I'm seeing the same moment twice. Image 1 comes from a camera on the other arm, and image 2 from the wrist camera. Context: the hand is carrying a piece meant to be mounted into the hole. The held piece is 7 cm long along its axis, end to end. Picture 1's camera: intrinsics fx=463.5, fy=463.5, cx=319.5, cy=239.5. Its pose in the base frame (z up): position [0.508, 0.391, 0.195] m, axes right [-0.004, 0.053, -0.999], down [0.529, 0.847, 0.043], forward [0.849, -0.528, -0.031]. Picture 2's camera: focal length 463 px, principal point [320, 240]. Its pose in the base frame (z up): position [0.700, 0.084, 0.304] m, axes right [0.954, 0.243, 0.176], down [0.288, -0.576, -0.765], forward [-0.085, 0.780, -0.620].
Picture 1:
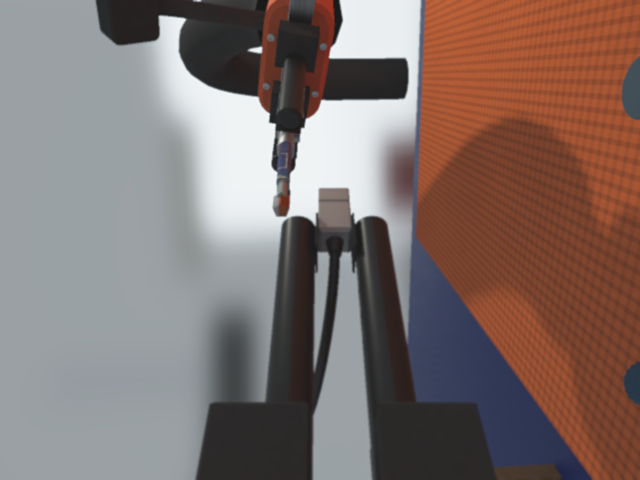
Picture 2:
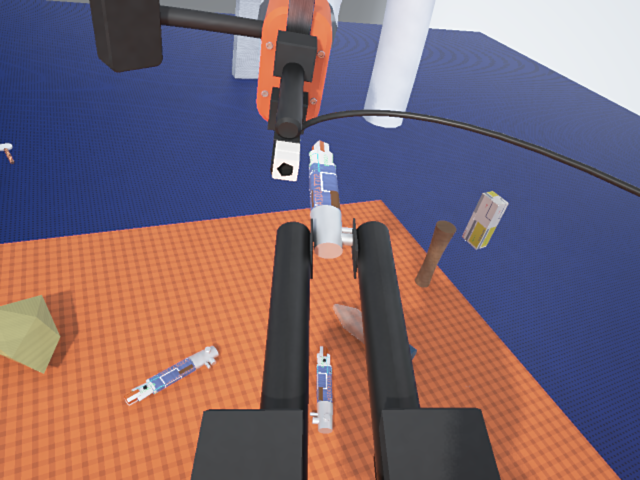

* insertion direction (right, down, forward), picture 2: [-0.01, -0.67, 0.74]
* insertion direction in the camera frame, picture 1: [0.00, 0.68, -0.73]
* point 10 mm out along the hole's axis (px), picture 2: [284, 181]
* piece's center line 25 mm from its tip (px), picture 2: [323, 178]
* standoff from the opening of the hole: 10.8 mm
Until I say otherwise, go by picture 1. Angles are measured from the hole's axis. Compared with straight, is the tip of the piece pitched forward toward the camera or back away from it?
The tip is pitched forward toward the camera.
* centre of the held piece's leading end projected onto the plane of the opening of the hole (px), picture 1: [279, 227]
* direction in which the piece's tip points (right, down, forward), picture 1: [0.02, 0.66, -0.75]
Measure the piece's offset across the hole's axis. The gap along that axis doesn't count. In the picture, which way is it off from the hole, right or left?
left
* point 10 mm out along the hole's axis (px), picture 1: [332, 185]
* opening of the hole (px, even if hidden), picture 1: [333, 200]
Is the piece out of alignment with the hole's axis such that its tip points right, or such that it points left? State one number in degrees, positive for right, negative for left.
1
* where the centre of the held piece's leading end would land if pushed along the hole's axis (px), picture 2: [320, 135]
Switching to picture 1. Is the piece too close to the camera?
No.
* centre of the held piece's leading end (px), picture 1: [281, 211]
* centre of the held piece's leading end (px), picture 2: [320, 147]
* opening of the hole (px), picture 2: [285, 169]
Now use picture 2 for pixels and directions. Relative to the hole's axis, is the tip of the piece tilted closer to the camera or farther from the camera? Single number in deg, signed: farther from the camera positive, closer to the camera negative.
1
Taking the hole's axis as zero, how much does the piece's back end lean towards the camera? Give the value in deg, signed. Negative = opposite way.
1
